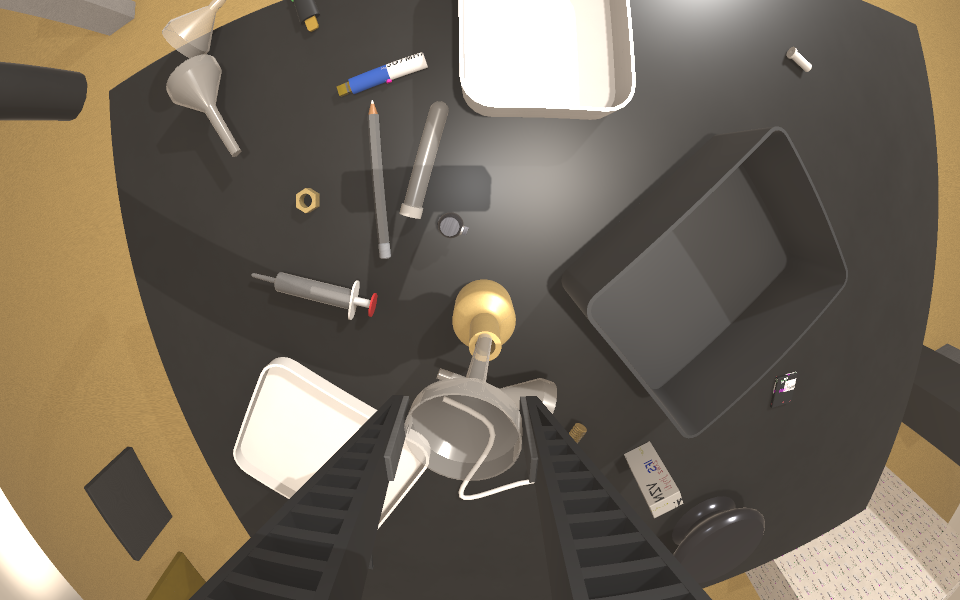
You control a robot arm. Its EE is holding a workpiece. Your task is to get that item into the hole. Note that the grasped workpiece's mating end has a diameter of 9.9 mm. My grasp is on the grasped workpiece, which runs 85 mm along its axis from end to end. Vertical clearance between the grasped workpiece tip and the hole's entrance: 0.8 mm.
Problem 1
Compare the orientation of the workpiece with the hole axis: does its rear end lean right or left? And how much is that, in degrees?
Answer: Left, 7°

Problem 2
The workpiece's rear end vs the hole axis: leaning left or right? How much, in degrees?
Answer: Left, 7°

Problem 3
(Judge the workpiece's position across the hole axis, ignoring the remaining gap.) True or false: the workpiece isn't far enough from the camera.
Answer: True

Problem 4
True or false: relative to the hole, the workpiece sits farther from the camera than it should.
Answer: False

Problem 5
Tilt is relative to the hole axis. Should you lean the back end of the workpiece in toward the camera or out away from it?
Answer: toward

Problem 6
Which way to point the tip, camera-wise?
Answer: Away from the camera.

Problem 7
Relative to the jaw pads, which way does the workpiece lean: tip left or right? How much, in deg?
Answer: Right, 7°

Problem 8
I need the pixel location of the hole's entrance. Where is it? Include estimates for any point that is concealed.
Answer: (485,346)

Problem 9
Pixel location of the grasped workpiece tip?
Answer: (484,339)

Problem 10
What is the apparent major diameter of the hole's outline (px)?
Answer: 21 px

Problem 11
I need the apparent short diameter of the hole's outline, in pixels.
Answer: 19 px

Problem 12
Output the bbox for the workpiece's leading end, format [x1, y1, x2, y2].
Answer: [477, 333, 491, 345]

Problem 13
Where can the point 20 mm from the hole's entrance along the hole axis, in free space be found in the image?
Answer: (485,361)

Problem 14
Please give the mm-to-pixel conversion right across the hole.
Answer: 1.8

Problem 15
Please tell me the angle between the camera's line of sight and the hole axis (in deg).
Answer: 23°

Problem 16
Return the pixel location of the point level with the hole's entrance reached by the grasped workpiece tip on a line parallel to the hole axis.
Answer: (484,339)

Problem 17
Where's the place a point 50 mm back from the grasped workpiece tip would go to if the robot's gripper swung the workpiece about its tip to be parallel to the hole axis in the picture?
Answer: (486,380)
